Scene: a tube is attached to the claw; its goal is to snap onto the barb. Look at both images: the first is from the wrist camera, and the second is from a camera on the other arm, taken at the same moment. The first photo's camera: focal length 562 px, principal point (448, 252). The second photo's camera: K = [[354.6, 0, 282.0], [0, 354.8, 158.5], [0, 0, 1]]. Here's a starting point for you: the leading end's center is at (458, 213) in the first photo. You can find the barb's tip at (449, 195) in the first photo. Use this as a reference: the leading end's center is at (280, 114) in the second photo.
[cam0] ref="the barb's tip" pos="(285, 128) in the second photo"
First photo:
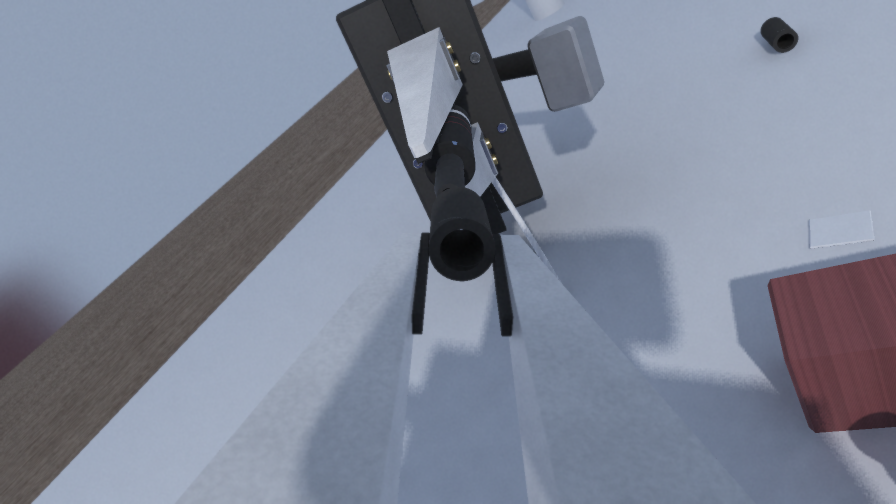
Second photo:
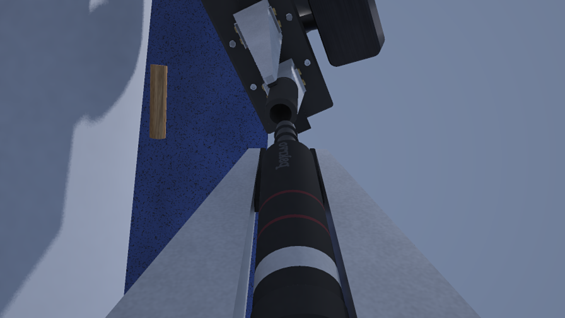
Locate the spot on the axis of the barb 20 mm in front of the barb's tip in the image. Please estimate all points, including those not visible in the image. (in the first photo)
(448, 224)
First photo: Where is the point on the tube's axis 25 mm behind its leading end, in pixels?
(461, 247)
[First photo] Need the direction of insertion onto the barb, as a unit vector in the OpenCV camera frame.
[0.01, -0.42, 0.91]
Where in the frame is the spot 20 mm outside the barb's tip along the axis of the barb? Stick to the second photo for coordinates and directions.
(284, 110)
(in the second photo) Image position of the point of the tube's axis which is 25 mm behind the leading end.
(283, 92)
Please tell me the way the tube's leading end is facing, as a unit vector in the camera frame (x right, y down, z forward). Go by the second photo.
[-0.05, 0.50, -0.87]
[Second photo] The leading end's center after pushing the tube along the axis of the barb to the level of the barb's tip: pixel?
(281, 124)
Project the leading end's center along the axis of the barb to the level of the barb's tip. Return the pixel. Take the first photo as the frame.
(458, 198)
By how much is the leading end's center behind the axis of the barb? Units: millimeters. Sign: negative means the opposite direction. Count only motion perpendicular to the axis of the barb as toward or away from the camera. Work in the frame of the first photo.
0.8
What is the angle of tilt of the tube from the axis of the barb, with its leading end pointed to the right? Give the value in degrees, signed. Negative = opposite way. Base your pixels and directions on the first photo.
-1.0
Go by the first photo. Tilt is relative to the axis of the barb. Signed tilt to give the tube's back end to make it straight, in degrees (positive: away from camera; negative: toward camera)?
+5.0°
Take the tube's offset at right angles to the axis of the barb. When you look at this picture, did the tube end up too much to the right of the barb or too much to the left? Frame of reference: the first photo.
right
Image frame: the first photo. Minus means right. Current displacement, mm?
-2.3 mm
